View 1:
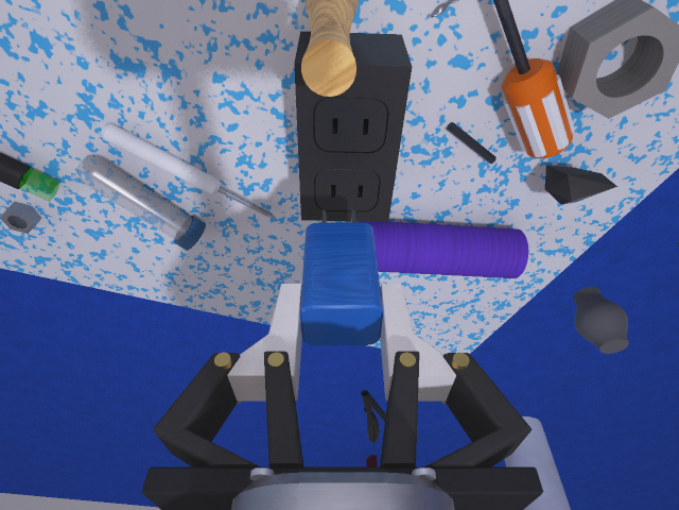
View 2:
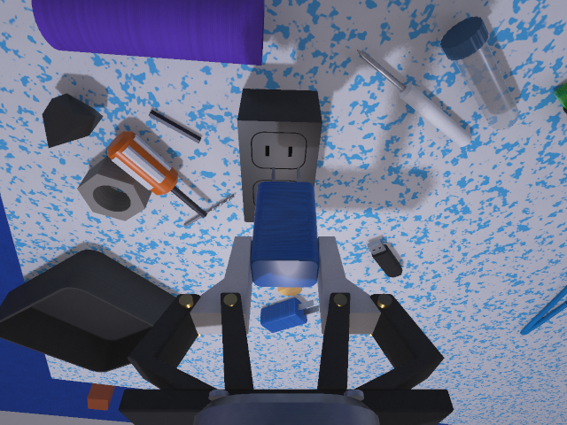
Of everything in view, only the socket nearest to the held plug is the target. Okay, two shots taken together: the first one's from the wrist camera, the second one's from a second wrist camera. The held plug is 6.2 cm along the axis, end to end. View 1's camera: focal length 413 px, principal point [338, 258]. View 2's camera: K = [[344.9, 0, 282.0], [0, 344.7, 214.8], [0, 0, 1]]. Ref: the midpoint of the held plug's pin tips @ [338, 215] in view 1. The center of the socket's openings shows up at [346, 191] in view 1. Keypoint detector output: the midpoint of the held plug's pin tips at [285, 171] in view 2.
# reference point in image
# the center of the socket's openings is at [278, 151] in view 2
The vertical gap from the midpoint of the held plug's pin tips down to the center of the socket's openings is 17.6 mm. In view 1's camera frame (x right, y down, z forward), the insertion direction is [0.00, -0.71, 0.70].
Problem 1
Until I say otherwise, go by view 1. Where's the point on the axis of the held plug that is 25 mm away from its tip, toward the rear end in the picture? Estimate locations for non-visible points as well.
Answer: [339, 253]
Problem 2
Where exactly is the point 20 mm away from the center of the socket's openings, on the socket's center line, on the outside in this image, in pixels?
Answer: [347, 218]
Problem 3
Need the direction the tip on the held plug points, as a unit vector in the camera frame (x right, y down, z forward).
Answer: [-0.01, -0.68, 0.73]
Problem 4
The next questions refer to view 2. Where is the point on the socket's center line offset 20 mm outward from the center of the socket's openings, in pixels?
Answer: [278, 174]
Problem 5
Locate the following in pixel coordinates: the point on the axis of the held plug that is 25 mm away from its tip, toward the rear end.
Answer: [285, 206]
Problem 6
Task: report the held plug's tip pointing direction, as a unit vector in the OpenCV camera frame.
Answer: [0.01, -0.75, 0.66]
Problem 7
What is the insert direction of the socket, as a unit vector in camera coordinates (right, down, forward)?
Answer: [0.00, -0.71, 0.70]
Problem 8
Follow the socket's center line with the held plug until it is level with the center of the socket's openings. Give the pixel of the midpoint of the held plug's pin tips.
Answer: [285, 151]
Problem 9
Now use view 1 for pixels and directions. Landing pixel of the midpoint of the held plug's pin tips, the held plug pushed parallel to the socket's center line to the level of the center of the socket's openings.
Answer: [338, 191]
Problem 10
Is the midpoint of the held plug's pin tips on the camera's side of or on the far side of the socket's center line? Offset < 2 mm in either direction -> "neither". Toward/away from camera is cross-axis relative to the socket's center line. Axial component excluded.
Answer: neither
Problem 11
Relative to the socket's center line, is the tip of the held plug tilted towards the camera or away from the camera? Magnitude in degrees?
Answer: 3° away
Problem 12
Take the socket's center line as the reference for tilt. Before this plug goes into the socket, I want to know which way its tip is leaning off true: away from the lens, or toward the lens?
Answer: Away from the lens
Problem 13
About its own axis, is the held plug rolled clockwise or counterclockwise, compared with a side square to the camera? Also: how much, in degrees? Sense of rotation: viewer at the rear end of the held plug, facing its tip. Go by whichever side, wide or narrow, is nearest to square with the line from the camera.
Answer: 1° clockwise
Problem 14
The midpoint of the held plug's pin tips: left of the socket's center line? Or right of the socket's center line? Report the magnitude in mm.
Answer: 3.8 mm left
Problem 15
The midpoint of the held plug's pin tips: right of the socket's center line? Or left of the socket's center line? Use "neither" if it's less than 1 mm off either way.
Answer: Left
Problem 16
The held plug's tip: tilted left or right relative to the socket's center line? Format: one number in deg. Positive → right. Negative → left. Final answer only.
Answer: -1
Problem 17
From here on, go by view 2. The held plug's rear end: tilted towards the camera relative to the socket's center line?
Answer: No
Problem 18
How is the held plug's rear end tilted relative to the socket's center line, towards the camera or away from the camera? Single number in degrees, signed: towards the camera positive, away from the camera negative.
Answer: -3
